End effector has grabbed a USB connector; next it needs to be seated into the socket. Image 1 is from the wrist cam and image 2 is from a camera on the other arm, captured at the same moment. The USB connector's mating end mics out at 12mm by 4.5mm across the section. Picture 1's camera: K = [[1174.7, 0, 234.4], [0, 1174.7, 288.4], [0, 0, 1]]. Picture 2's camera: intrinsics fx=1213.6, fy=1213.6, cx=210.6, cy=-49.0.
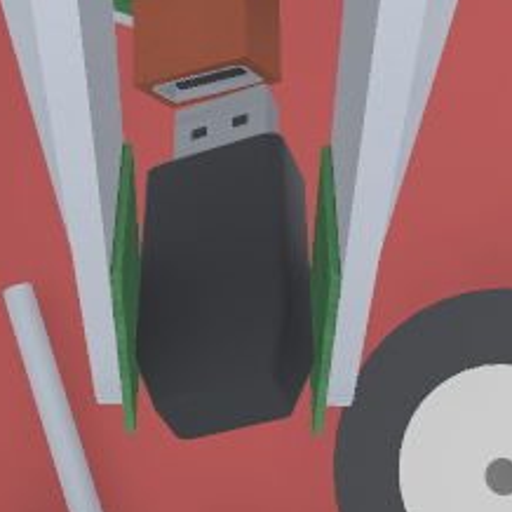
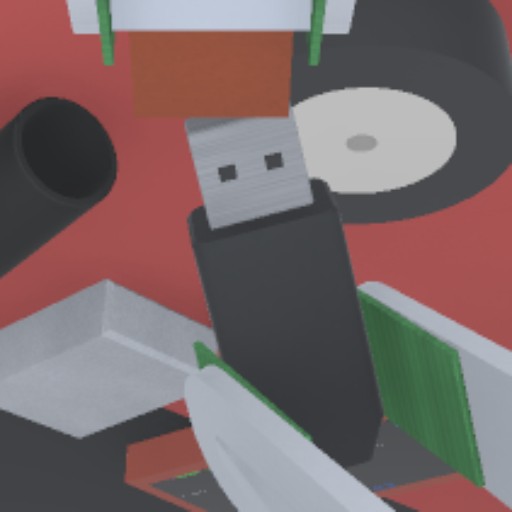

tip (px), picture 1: (226, 109)
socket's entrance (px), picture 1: (206, 84)
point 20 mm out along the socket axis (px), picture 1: (208, 237)
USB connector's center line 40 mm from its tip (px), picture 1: (223, 368)
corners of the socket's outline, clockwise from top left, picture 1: (154, 87), (239, 66), (260, 80), (176, 100)
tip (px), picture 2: (237, 113)
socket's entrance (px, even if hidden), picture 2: (211, 87)
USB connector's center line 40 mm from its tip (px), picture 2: (310, 418)
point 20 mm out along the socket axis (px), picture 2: (211, 205)
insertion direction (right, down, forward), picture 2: [0.00, -0.77, -0.63]
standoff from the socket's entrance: 0.0040 m
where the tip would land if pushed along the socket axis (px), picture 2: (237, 87)
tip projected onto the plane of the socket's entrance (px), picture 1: (226, 78)

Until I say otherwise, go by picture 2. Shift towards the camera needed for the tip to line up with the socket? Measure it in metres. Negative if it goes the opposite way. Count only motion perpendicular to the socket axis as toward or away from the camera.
0.0000

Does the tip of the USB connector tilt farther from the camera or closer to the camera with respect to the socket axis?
farther

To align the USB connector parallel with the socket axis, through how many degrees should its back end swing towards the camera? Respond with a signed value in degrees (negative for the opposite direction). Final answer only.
-25

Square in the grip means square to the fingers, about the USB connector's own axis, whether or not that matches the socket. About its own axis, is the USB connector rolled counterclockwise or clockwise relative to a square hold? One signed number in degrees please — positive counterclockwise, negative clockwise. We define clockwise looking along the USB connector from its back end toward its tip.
+23

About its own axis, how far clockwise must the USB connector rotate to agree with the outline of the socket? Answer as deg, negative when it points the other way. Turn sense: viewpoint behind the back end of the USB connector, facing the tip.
-9

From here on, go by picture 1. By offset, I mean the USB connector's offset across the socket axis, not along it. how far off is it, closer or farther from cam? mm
closer, 1.6 mm

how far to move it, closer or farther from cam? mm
farther, 1.6 mm

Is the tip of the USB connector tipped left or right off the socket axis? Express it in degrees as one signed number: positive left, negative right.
-1
